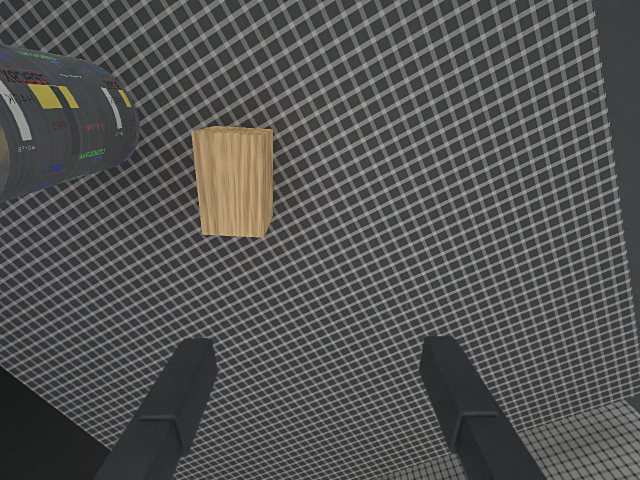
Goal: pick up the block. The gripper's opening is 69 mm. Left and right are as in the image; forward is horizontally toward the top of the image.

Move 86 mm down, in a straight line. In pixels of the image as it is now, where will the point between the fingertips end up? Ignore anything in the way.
(317, 246)

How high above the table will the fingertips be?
76 mm

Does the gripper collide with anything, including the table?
No.

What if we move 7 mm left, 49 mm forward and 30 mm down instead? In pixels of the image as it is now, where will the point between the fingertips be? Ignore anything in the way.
(298, 190)

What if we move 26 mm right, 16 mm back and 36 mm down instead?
(374, 323)

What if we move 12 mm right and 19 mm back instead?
(351, 394)

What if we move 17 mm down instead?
(318, 322)

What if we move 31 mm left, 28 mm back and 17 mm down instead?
(245, 375)

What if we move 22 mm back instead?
(318, 400)

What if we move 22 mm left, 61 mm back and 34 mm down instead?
(276, 395)

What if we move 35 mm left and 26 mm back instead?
(225, 409)
